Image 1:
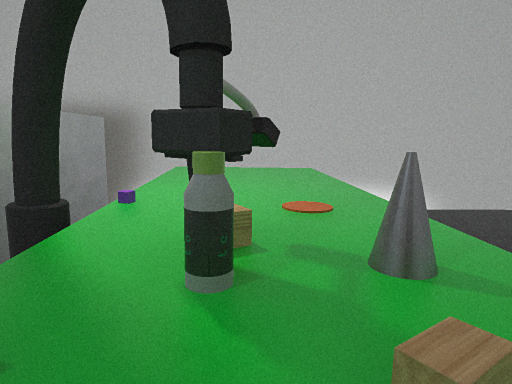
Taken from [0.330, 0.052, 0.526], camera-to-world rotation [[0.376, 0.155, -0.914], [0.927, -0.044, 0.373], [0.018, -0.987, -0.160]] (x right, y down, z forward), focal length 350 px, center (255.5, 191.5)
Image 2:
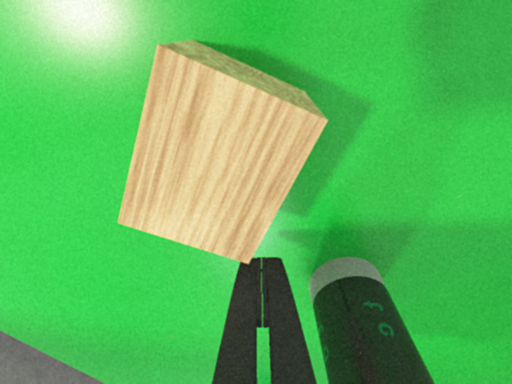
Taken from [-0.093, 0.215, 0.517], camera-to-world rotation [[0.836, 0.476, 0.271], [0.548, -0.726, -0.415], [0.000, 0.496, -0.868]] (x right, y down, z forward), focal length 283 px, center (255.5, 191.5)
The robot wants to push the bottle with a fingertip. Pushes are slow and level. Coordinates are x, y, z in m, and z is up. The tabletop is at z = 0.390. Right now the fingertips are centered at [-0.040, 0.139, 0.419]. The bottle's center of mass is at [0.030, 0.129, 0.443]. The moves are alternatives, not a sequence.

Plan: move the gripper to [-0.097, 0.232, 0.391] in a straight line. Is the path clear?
No.

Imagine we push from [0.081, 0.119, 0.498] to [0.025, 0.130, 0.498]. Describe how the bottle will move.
It starts to tip over.
